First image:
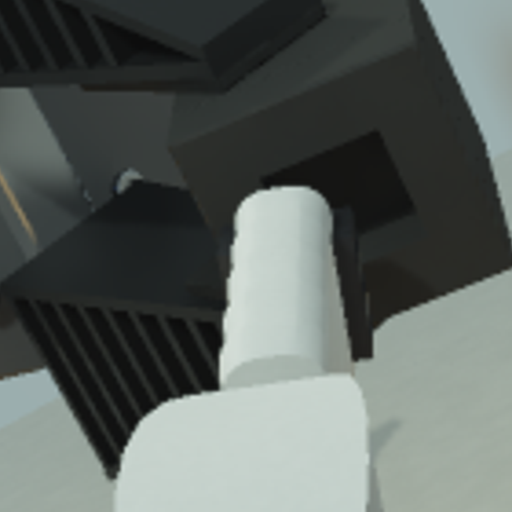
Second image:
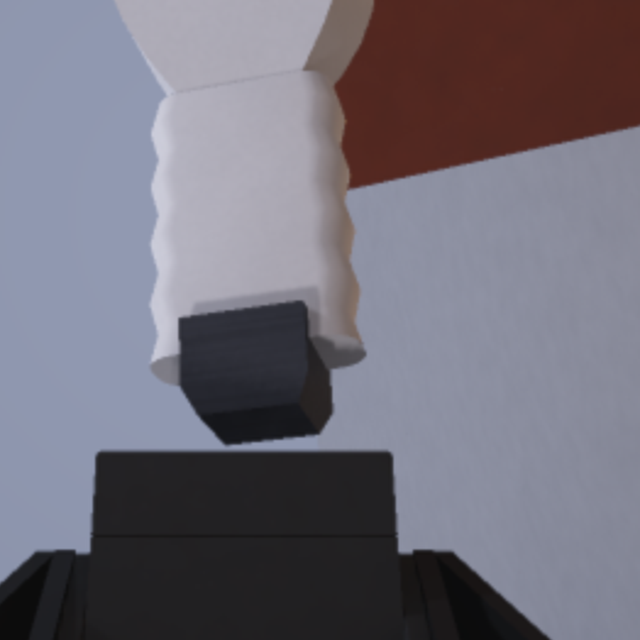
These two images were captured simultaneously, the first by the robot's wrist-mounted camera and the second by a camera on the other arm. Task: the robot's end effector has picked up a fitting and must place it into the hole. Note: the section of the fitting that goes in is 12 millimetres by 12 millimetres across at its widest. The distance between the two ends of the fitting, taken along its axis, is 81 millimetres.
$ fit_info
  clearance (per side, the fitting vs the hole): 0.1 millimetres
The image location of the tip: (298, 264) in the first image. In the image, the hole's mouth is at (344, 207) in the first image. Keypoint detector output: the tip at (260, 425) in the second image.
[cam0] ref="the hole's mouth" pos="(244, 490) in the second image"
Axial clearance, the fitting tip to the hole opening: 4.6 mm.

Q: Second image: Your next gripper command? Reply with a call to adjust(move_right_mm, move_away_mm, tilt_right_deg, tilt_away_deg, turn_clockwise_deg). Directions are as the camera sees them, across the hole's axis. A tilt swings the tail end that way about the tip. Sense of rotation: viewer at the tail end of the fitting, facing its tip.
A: adjust(-1.5, 5.5, 2, 0, -15)
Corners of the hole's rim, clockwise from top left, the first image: (259, 178), (377, 129), (428, 236), (312, 284)
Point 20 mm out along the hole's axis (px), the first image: (351, 306)
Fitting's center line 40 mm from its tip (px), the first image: (290, 498)
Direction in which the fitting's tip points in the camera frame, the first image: [0.02, -0.32, 0.95]
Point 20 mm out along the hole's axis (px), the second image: (244, 300)
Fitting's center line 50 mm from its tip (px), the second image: (242, 3)
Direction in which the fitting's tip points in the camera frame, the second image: [0.03, 0.87, -0.48]
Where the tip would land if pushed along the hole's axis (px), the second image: (260, 473)
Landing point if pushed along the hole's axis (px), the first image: (297, 242)
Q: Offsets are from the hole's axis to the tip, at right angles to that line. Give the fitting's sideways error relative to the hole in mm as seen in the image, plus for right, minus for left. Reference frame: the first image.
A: -5 mm
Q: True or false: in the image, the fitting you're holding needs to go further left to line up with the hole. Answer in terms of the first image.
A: False
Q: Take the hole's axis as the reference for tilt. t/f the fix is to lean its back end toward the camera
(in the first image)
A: false
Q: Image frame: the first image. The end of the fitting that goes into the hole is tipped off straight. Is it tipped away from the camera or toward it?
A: away
